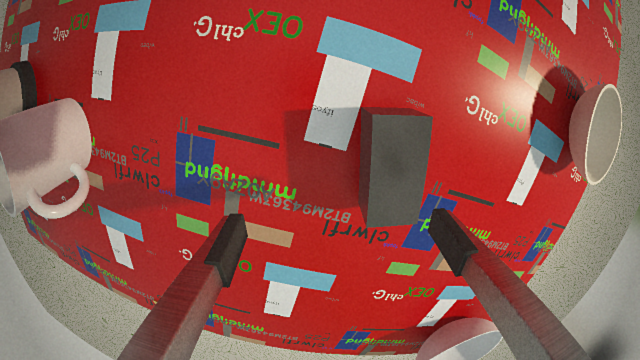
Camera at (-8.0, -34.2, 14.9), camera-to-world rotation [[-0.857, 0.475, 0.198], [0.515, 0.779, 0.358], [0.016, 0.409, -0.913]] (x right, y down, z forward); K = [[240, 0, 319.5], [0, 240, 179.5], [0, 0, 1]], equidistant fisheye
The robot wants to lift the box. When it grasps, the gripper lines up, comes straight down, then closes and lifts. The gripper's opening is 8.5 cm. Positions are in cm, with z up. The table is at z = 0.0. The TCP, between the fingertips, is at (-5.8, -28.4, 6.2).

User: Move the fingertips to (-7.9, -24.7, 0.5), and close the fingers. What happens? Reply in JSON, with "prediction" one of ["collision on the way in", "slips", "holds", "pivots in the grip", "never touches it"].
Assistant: {"prediction": "holds"}

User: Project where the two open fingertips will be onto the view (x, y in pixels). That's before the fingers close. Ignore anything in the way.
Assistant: (324, 203) and (436, 199)

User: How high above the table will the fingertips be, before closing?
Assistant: 0.5 cm

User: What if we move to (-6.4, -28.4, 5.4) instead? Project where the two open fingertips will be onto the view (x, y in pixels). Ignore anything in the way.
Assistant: (259, 209) and (433, 205)

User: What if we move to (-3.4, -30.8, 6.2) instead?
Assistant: (179, 207) and (364, 207)

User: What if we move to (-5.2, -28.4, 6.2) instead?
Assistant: (236, 230) and (418, 226)

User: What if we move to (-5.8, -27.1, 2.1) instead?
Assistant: (276, 202) and (410, 199)

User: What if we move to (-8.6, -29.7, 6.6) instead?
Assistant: (277, 176) and (475, 173)

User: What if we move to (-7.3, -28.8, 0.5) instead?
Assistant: (282, 159) and (411, 158)

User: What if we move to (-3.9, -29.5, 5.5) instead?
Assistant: (209, 217) and (383, 216)
